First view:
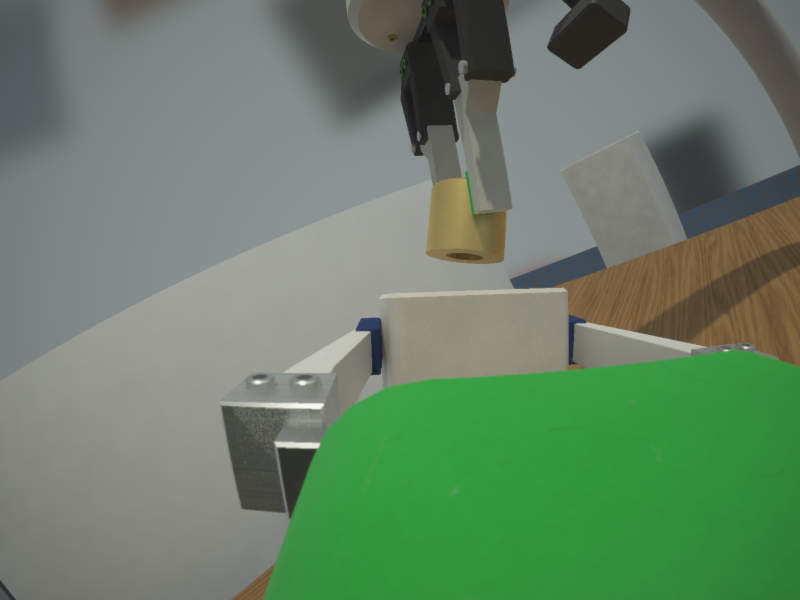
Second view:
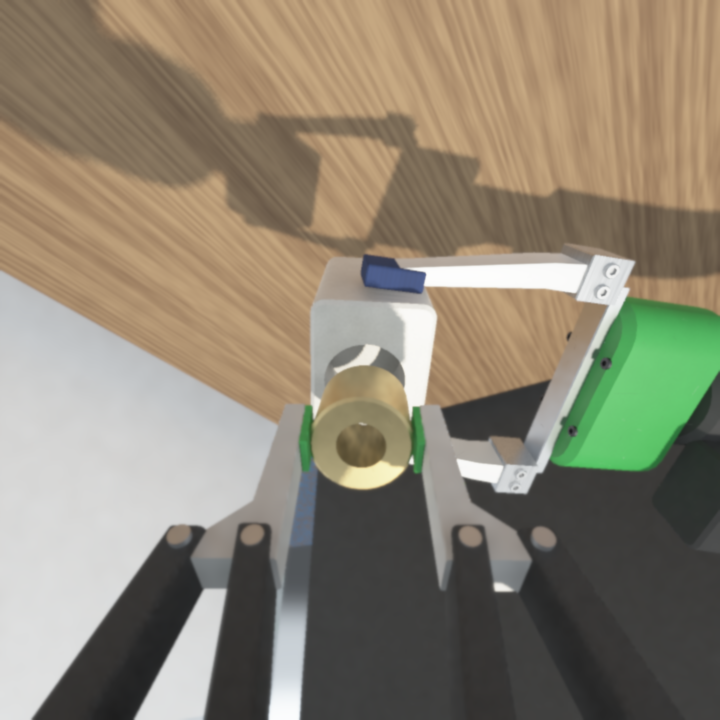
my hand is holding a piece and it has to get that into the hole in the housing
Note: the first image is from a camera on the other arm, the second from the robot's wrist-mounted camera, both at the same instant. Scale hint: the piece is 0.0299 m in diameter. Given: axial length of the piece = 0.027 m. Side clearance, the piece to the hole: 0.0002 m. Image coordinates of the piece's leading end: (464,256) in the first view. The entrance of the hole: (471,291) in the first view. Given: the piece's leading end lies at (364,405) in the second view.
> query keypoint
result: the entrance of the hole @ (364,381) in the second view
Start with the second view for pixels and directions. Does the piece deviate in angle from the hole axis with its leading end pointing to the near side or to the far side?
far side
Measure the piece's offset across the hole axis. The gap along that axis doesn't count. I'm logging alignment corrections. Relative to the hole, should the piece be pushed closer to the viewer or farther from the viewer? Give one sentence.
It should be pushed closer to the viewer.
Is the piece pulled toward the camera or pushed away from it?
pushed
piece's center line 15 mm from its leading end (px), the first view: (467,218)
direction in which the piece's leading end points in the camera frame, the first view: [-0.10, 0.99, -0.05]
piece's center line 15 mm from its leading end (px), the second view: (362,426)
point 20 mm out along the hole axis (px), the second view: (364,412)
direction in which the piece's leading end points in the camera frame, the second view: [0.04, -0.32, 0.95]
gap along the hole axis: 13 mm
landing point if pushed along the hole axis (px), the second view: (364,386)
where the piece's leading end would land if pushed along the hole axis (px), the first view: (466,291)
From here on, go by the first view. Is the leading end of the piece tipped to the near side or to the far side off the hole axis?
near side
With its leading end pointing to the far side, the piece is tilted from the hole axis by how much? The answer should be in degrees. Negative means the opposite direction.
-4.7
